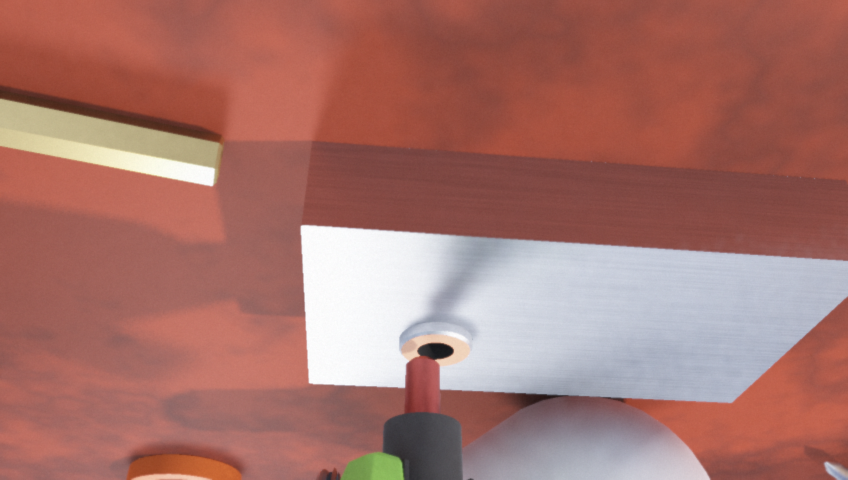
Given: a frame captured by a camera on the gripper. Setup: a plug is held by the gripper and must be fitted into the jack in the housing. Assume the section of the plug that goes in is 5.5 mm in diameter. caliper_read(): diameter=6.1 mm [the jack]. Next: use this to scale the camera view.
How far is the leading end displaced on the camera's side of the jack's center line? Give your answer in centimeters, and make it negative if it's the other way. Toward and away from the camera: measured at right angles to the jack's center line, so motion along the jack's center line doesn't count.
+0.2

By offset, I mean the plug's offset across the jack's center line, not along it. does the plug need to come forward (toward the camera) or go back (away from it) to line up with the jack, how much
back, 2 mm

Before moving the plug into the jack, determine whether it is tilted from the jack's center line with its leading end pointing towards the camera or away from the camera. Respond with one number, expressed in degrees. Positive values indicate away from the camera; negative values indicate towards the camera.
0.0
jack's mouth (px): [435, 350]
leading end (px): [422, 361]
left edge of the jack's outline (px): [417, 351]
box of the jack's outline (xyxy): [417, 342, 454, 359]
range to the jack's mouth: 12.1 cm
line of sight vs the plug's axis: 63.2°
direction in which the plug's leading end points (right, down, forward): [0.00, -0.81, 0.59]
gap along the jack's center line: 0.3 cm
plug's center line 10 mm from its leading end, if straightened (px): [422, 421]
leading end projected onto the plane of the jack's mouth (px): [422, 344]
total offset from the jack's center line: 0.3 cm
